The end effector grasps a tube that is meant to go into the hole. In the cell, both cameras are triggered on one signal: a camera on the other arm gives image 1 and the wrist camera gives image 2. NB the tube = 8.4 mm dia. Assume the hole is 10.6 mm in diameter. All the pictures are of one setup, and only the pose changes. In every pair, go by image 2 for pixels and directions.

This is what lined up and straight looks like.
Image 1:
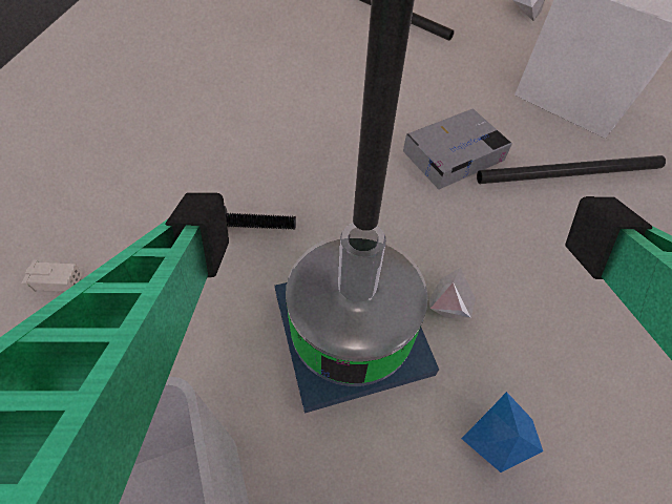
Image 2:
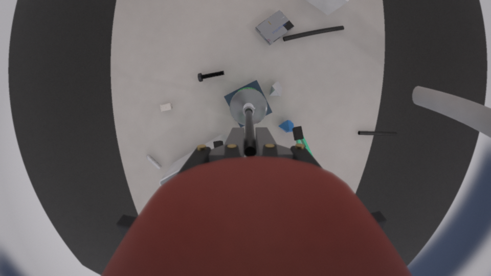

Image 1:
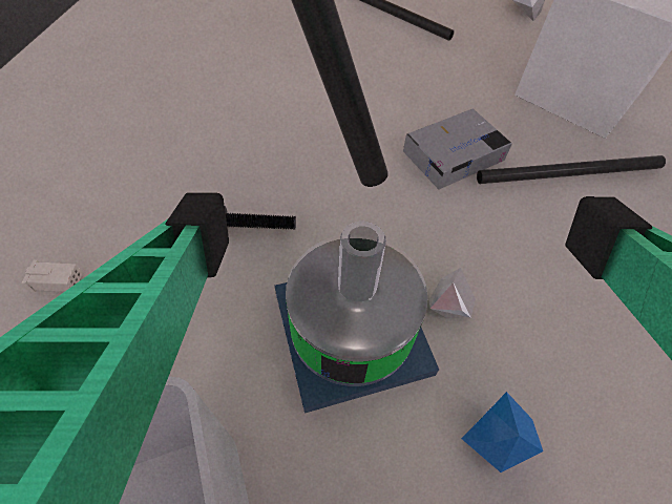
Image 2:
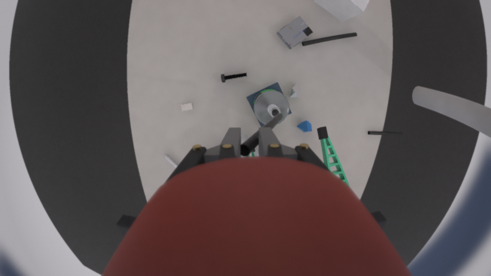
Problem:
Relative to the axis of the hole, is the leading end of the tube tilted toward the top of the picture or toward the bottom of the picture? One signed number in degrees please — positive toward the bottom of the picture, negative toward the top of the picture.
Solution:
1

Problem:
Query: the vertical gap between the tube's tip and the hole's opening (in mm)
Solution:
29

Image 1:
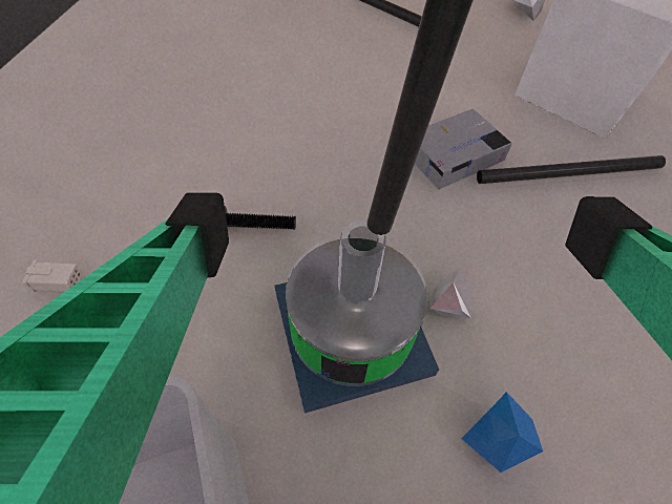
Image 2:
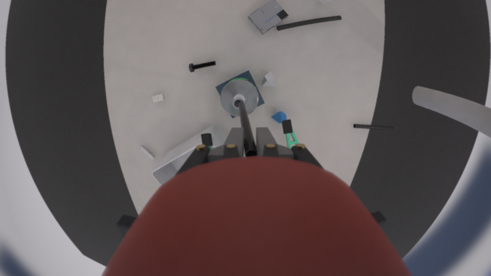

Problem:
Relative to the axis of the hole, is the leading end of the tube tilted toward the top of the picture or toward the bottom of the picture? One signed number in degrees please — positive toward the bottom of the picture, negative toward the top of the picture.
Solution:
-3

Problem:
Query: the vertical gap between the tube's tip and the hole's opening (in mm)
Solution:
8

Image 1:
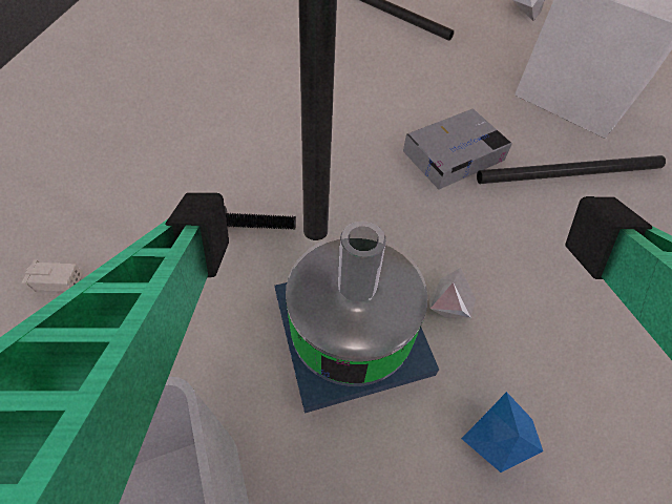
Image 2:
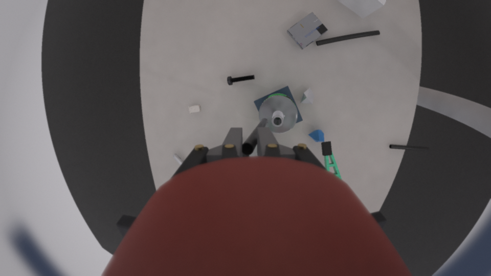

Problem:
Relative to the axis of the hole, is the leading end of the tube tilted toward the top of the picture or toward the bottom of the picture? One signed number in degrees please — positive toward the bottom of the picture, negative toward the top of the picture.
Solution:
6

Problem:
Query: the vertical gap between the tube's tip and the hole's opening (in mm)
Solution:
1

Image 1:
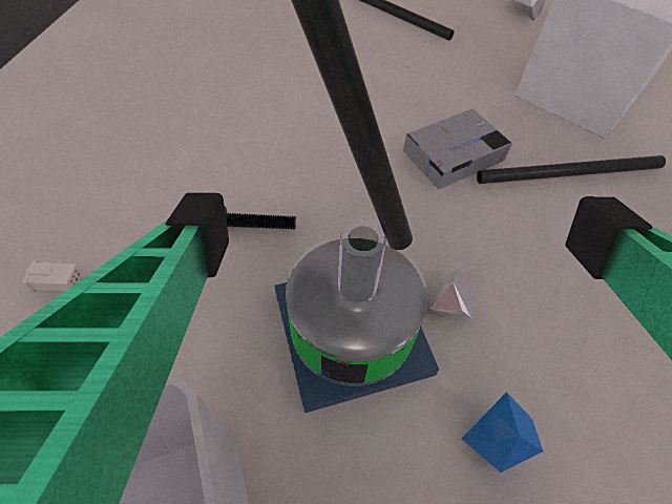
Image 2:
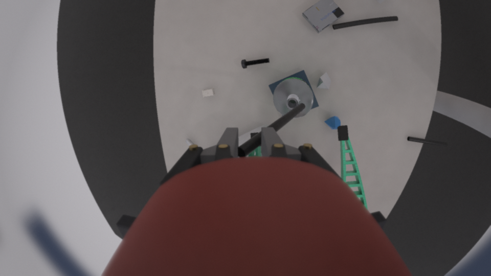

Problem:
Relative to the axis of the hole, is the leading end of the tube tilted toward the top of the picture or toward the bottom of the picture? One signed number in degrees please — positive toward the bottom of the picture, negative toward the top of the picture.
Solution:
-5

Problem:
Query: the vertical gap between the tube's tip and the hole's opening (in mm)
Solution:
4
